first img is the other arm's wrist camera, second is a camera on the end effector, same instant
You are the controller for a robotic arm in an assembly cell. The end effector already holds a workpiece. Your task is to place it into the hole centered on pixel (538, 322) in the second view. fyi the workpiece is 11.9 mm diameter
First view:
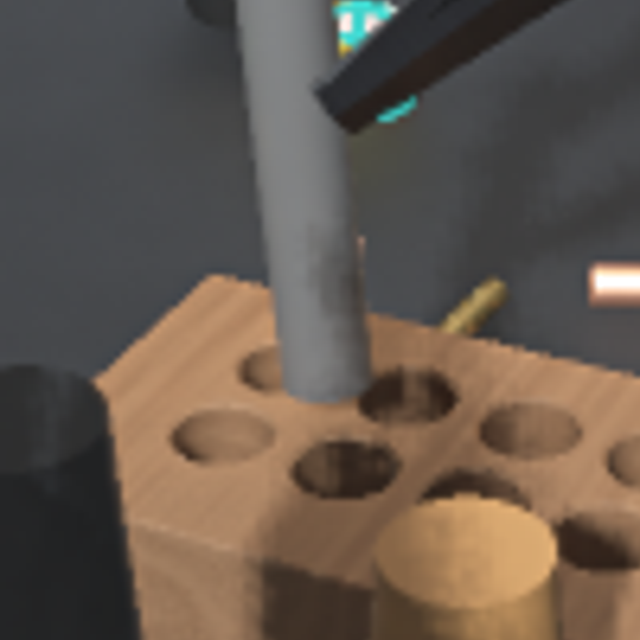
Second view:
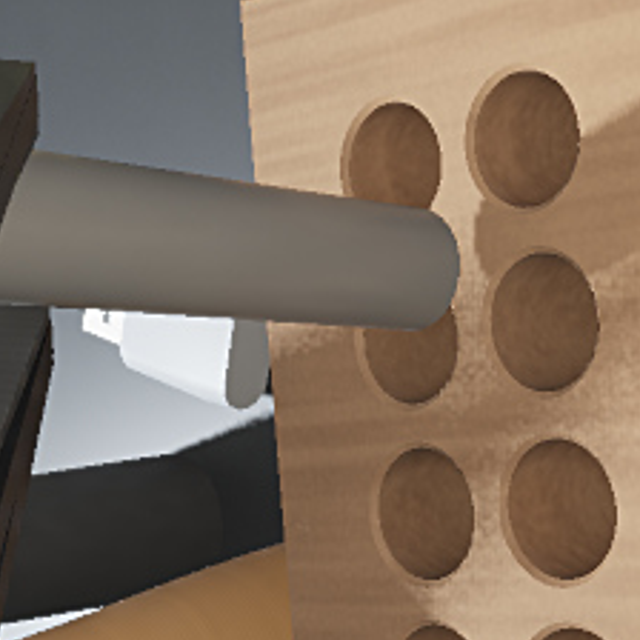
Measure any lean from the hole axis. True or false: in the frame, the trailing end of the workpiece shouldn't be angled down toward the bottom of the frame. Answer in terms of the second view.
False
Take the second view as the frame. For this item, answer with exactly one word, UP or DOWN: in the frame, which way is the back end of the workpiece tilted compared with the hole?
UP
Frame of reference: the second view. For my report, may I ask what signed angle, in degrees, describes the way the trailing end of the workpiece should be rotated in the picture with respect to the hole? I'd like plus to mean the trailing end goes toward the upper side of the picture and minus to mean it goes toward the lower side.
-5°
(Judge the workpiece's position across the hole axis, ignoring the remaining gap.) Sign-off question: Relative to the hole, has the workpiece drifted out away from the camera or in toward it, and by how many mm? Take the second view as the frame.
Out away from the camera, 10 mm
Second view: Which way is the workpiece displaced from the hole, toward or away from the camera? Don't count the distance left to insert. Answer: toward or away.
away
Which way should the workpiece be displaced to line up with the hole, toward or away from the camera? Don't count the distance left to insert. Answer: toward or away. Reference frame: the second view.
toward
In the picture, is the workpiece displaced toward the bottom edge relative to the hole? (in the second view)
No
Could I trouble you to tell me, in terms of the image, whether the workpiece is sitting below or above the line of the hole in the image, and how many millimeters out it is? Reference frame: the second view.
Above, 6 mm
